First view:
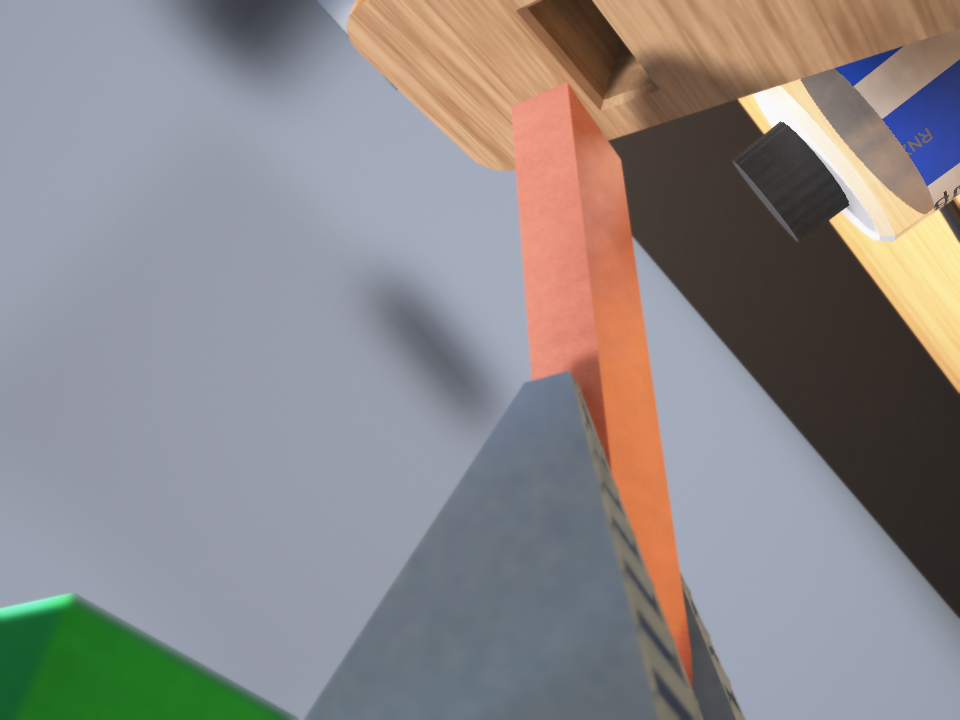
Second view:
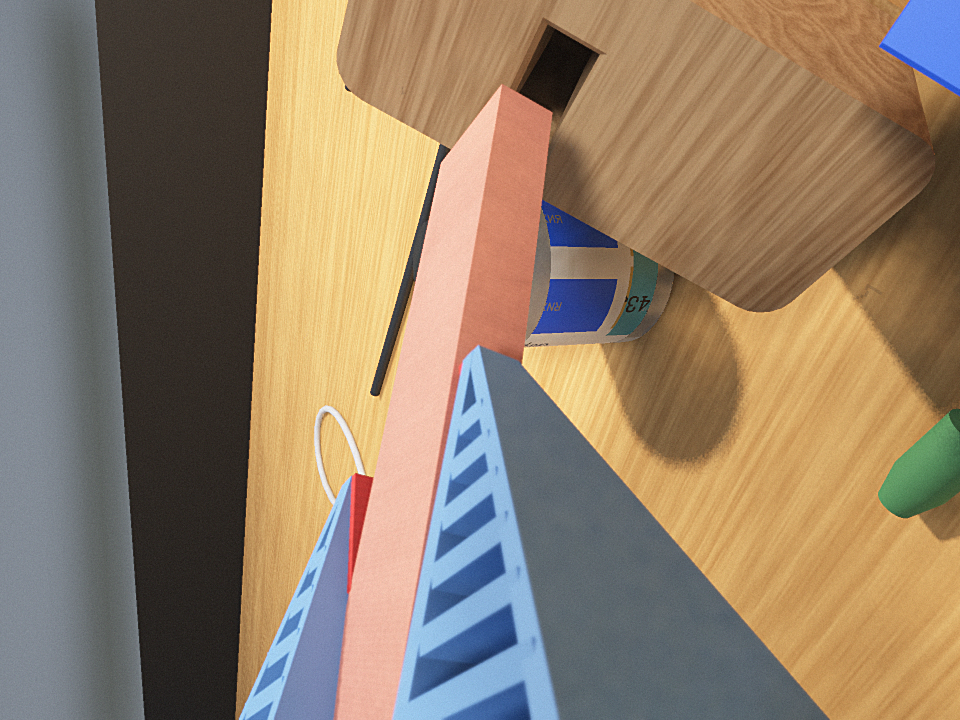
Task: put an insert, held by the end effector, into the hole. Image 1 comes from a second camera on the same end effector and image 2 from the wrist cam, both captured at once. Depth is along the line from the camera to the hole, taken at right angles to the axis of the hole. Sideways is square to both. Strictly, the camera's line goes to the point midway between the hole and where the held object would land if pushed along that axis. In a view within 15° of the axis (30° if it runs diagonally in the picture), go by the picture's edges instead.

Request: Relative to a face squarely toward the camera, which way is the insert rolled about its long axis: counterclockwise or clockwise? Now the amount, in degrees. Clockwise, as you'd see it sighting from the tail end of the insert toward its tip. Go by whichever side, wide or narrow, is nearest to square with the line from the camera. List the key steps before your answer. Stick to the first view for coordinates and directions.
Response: Across its tip, its midline runs from (548, 136) to (587, 120)
Square to the camera, that would run from (546, 131) to (589, 125)
So it's rolled about 21° counterclockwise
Final answer: counterclockwise, 21 deg
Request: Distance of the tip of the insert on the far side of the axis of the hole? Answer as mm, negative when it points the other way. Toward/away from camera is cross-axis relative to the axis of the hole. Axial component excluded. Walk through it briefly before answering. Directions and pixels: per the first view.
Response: The first view: tip at (568, 128), hole at (590, 51)
The second view: tip at (494, 134), hole at (543, 97)
Let g be the gap along the axis, d the offset away from the first view's camera, and s the offset to the right in the first view
s ≈ -0.1 mm
In the first view it looks 10.9 mm out along the axis: 0.71 g + 0.7 d = 10.9
In the second view it looks -4.1 mm across the axis (right is positive): -0.72 d + 0.7 s = -4.1
Solving: g = 9.8 mm, d = 5.6 mm
Final answer: 5.6
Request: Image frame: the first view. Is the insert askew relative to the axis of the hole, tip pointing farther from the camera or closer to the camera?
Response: farther
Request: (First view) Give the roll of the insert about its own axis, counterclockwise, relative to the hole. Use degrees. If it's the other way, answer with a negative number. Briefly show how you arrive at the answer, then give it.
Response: Across its tip, its midline runs from (548, 136) to (587, 120)
Matched to the hole, that would run from (550, 138) to (586, 118)
So it's rolled about 11° clockwise
Final answer: -11
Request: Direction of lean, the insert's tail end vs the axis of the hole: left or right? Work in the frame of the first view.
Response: right
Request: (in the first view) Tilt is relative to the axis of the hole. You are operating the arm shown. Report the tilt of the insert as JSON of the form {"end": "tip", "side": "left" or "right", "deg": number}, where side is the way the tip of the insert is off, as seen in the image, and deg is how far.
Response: {"end": "tip", "side": "left", "deg": 17}
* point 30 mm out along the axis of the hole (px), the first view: (542, 222)
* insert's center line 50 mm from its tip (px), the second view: (442, 436)
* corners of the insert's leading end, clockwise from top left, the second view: (505, 87), (542, 108), (484, 174), (451, 157)
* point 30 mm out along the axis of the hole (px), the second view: (488, 202)
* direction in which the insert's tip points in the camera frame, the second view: [0.13, -0.88, 0.45]
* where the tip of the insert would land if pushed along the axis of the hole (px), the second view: (511, 104)
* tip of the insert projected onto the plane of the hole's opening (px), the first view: (582, 78)
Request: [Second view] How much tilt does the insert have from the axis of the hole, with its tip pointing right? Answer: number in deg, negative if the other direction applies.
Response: -15
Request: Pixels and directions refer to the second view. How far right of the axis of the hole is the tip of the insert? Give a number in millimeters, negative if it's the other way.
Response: -4.0
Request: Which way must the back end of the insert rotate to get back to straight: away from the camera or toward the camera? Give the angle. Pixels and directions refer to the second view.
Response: Toward the camera, 10°
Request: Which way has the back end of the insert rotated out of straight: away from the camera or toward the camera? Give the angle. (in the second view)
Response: Away from the camera, 10°
